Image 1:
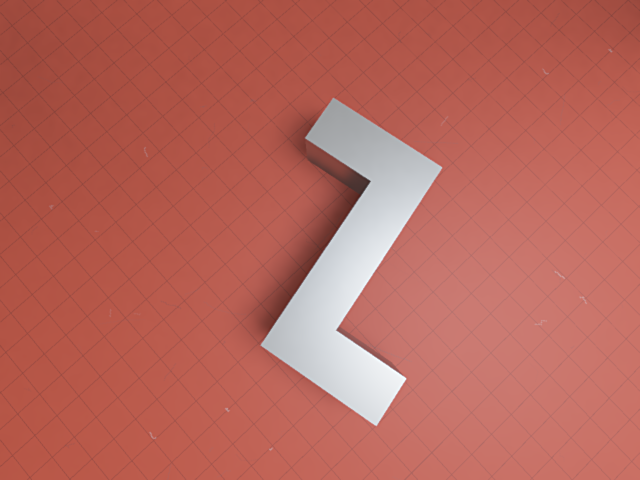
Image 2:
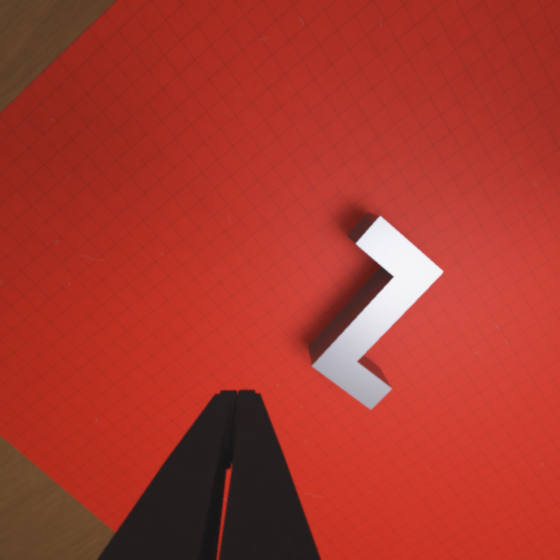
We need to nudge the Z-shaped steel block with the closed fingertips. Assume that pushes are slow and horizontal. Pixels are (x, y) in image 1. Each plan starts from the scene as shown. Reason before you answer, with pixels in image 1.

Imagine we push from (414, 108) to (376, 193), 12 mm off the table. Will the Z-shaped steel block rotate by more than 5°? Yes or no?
Center of mass: (350, 256)
The line of the push goes through the center of mass.
That leaves almost no lever to turn it.
Answer: No

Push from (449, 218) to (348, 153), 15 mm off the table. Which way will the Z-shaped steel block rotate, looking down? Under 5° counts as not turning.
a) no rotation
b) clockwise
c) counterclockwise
Center of mass: (350, 256)
Looking along the push, its line passes 45 mm right of the center of mass.
Pushing on the right turns it counterclockwise.
Answer: c

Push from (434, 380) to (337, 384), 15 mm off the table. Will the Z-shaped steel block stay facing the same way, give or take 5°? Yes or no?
Center of mass: (350, 256)
Looking along the push, its line passes 63 mm left of the center of mass.
Pushing on the left turns it clockwise.
Answer: No

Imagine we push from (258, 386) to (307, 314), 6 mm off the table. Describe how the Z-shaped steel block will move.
Center of mass: (350, 256)
Looking along the push, its line passes 2 mm left of the center of mass.
That leaves almost no lever to turn it.
Answer: It slides along with almost no turn.

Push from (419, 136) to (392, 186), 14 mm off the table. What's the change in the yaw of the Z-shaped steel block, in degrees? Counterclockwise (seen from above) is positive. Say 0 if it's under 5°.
Center of mass: (350, 256)
Looking along the push, its line passes 2 mm left of the center of mass.
That leaves almost no lever to turn it.
Answer: 0

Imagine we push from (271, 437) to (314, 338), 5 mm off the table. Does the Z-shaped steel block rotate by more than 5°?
Center of mass: (350, 256)
The line of the push goes through the center of mass.
That leaves almost no lever to turn it.
Answer: No.
